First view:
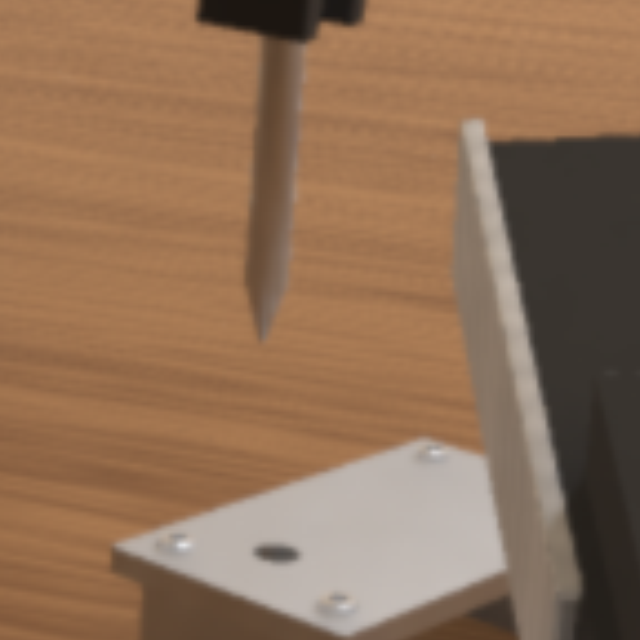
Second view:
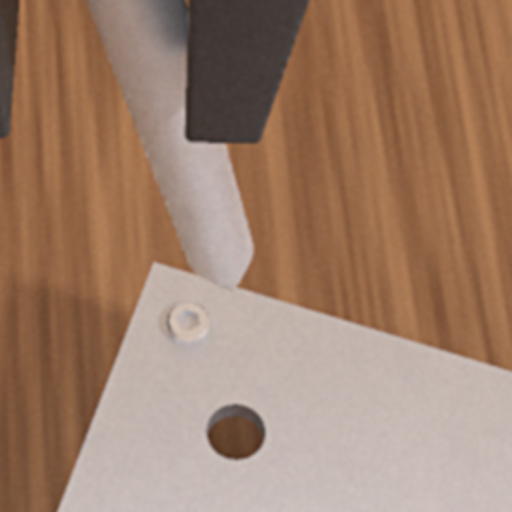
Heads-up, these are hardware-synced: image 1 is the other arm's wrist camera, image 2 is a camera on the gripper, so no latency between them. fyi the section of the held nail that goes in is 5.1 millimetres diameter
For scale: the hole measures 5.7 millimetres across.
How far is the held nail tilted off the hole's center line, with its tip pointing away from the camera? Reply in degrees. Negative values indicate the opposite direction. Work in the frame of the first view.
+10
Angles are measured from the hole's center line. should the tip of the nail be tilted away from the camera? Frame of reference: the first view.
no
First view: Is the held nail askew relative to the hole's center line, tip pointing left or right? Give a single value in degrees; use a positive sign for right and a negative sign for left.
-1
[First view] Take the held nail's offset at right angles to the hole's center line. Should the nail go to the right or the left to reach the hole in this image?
The right
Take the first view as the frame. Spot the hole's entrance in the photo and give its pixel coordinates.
[277, 553]
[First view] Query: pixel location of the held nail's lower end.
[261, 341]
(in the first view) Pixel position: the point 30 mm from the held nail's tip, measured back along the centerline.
[278, 104]
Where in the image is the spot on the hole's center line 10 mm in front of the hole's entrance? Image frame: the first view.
[281, 473]
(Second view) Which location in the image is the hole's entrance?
[235, 431]
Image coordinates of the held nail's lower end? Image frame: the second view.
[231, 286]
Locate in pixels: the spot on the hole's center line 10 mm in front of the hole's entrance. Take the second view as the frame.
[240, 393]
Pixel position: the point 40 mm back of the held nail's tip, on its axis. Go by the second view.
[147, 33]
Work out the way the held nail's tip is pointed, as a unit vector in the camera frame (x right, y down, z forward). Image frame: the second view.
[0.19, 0.35, 0.92]
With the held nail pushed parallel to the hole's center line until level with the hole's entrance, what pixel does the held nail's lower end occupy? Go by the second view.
[220, 402]
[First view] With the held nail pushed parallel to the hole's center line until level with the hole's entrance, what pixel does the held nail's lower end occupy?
[249, 552]
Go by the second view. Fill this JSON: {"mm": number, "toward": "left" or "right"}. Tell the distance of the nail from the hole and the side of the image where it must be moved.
{"mm": 1.7, "toward": "right"}
